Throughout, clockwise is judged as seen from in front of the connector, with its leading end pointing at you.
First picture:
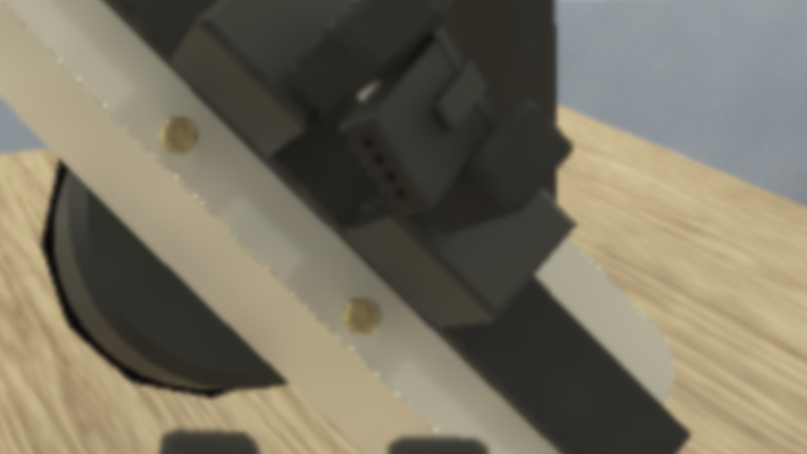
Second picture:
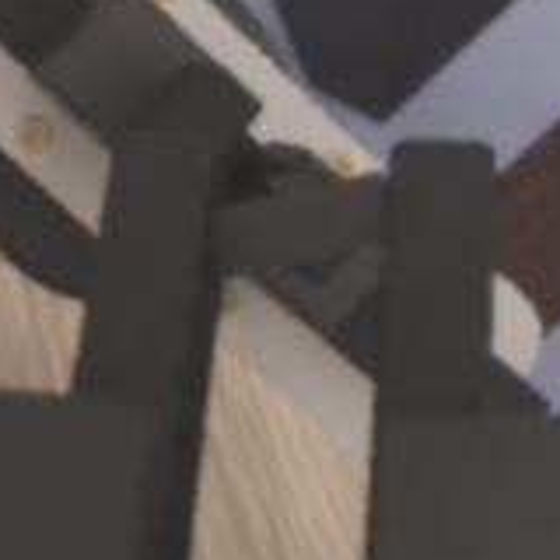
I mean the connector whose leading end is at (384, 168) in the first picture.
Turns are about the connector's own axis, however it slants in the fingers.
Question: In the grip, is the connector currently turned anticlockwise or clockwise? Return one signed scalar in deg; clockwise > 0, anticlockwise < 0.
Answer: 15.3
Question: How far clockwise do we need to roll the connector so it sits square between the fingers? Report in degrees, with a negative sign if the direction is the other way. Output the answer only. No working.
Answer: -15.3
